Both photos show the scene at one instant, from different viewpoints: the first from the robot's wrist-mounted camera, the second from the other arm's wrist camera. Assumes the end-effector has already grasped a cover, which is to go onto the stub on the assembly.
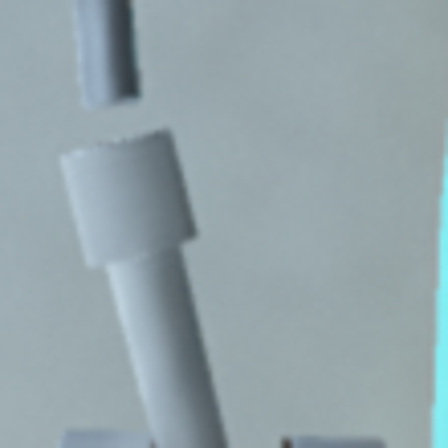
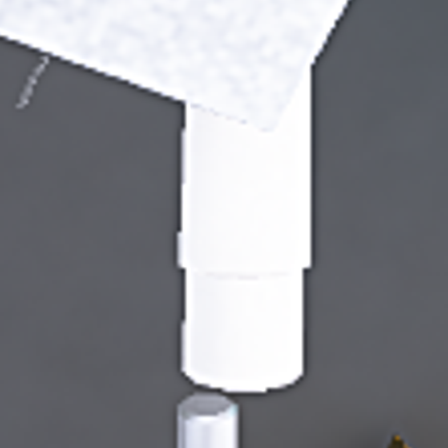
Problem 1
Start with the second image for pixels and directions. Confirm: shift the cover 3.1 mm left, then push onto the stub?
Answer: No. Tilt the cover's back end 9 degrees closer to the camera, pivoting on its leading end. Then make that move, and push it straight on.
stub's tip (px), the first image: (112, 106)
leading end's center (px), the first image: (115, 142)
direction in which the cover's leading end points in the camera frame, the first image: [-0.25, -0.97, 0.07]
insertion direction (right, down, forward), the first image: [-0.10, -0.99, 0.11]
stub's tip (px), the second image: (207, 404)
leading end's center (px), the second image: (242, 372)
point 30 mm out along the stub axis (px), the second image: (203, 78)
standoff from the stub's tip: 3.1 mm
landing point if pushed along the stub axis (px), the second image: (242, 403)
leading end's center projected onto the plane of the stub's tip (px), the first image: (112, 107)
